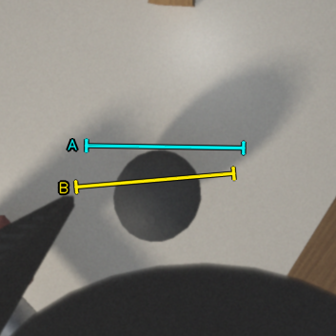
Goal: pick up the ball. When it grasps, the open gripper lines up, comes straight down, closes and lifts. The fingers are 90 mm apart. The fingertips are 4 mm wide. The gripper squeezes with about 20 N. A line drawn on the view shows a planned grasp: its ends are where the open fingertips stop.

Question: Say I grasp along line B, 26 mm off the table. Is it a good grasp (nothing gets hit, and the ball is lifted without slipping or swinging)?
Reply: Yes.
